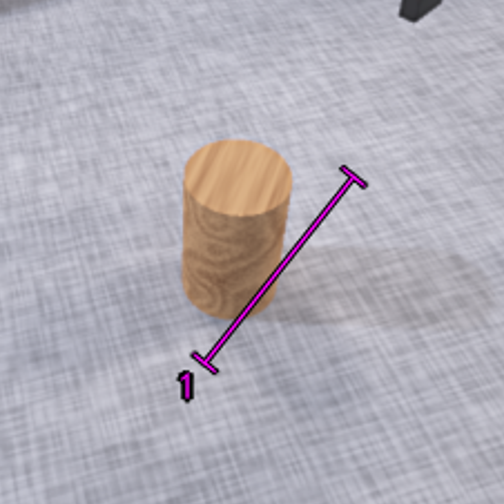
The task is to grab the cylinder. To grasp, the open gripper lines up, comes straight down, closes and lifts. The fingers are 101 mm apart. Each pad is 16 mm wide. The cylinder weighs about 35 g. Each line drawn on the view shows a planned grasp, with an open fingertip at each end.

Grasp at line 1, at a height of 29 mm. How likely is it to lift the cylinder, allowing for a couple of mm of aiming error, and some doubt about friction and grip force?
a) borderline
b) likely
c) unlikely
c
